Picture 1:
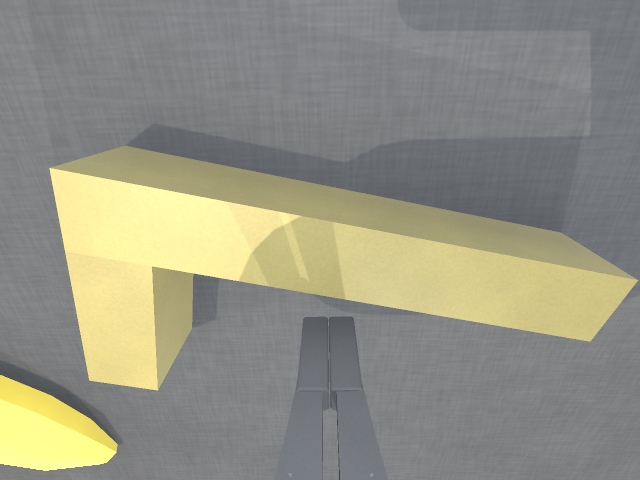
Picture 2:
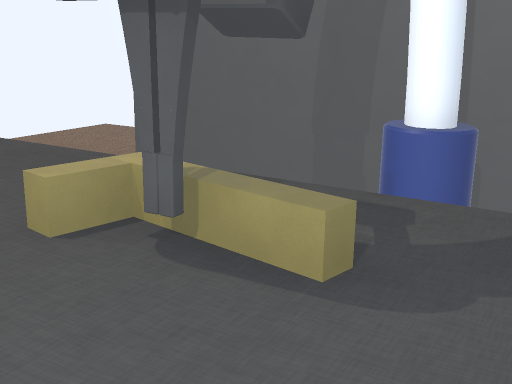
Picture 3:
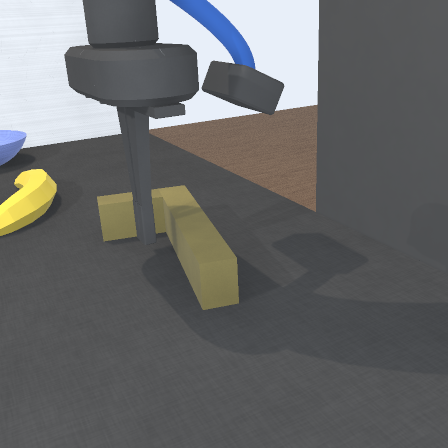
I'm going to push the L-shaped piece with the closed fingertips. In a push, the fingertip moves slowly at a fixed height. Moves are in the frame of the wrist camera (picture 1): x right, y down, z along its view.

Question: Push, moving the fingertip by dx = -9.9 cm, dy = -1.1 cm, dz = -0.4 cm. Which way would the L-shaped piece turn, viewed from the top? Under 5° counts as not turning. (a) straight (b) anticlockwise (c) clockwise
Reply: c

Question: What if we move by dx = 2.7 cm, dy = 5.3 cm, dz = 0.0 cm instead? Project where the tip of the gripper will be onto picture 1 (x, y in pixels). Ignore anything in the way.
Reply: (404, 476)
